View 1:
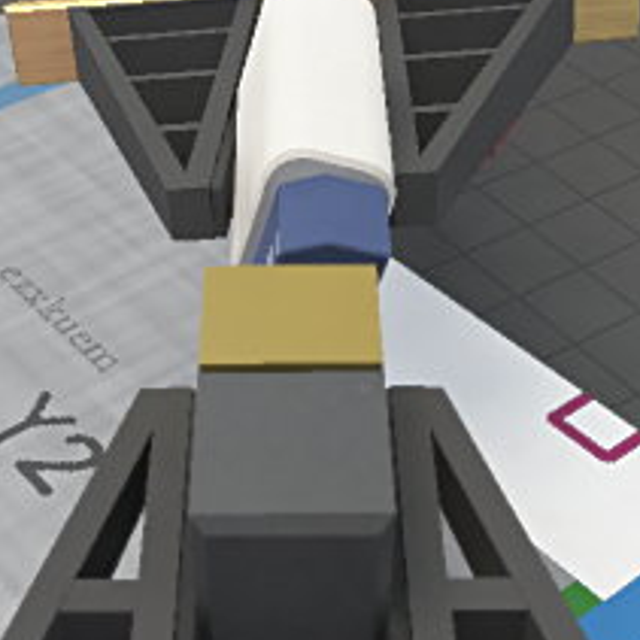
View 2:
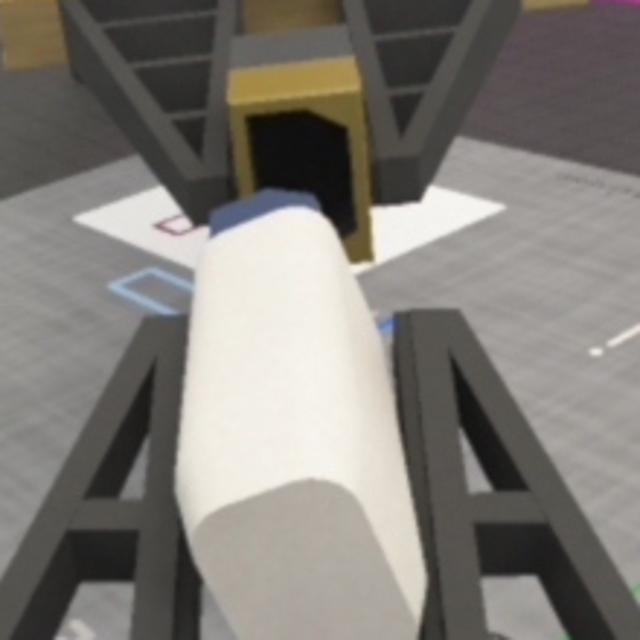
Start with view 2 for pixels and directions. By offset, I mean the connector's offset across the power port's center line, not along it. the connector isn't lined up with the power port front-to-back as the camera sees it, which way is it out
back, away from the camera
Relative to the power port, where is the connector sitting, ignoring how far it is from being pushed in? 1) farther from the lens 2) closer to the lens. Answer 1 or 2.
1
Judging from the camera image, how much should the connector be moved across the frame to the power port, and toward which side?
2.0 mm toward the right
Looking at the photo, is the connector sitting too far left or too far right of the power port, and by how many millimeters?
Too far left, 2.0 mm
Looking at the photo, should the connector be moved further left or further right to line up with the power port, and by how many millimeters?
Further right, 2.0 mm
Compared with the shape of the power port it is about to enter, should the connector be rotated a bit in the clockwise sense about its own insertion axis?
Yes
